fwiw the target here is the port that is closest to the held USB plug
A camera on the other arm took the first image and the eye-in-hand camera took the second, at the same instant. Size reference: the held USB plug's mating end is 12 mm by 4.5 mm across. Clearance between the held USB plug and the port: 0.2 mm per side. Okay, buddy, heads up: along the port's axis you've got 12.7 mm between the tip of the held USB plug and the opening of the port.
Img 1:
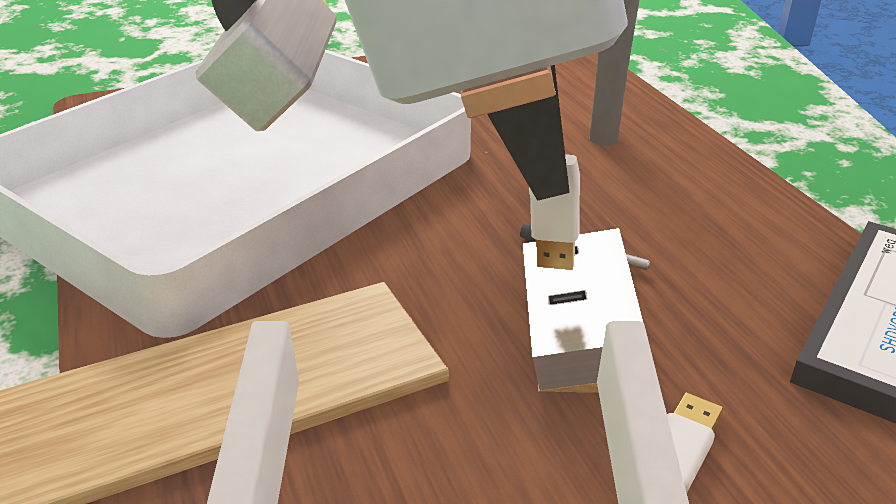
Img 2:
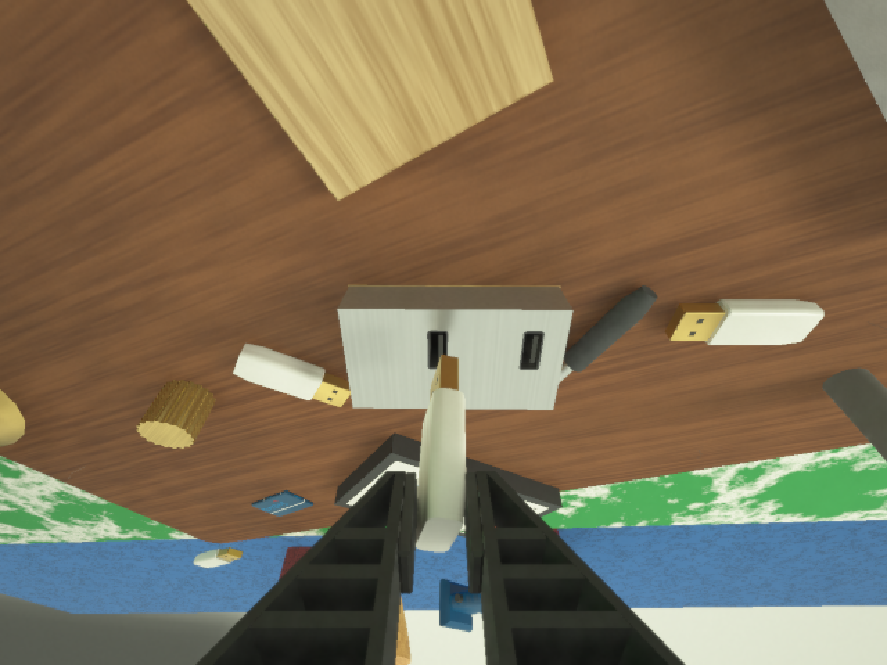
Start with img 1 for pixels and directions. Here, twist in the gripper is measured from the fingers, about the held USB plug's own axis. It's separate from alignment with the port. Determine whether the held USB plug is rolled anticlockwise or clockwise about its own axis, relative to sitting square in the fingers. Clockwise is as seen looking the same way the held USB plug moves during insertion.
clockwise
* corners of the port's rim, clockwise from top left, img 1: (548, 296), (584, 290), (586, 299), (549, 305)
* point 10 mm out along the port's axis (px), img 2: (436, 371)
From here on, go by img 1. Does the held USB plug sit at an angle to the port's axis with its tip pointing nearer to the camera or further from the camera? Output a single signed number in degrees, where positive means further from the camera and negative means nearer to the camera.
1.3
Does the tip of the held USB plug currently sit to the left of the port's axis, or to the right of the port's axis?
left
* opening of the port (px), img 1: (567, 297)
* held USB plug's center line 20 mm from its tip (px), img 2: (441, 438)
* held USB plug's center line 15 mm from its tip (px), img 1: (555, 227)
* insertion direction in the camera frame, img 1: [0.21, 0.81, 0.55]
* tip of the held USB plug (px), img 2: (444, 372)
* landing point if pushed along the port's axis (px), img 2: (444, 344)
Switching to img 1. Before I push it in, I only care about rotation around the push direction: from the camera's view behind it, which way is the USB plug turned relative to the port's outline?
Clockwise
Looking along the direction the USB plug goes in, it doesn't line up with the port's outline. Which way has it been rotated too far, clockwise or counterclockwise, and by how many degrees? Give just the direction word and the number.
clockwise 13.7
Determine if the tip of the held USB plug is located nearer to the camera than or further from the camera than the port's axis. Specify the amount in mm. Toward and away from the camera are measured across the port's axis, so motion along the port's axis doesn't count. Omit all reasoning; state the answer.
further, 2.0 mm
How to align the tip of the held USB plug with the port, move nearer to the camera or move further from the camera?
nearer
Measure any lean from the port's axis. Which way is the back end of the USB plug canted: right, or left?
It's canted right.
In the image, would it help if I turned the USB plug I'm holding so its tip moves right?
Yes
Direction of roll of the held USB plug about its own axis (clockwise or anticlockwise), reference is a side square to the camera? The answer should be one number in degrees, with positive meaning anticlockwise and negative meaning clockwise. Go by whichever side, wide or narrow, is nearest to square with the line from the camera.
-9.5
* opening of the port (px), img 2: (437, 350)
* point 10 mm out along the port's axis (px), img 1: (563, 274)
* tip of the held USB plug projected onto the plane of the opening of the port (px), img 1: (560, 295)
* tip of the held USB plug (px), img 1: (555, 265)
